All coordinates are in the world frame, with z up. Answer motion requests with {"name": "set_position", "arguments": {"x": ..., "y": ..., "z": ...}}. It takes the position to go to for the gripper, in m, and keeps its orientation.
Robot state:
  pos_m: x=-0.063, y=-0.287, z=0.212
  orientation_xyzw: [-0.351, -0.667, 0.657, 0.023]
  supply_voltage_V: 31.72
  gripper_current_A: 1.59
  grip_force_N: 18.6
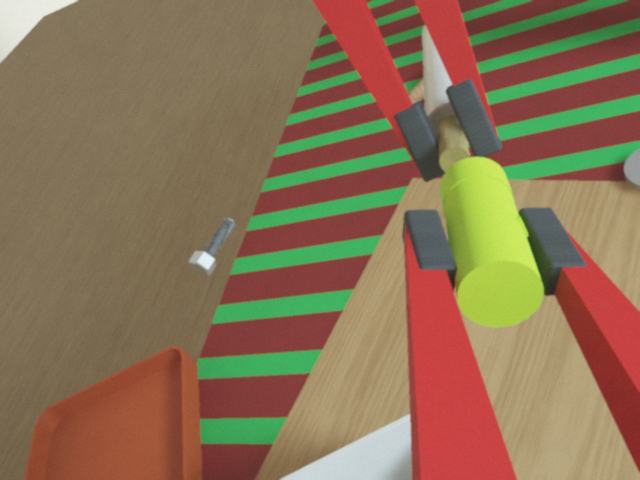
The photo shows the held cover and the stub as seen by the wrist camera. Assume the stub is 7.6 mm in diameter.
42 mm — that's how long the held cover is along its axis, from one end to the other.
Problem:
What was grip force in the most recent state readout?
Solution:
18.6 N
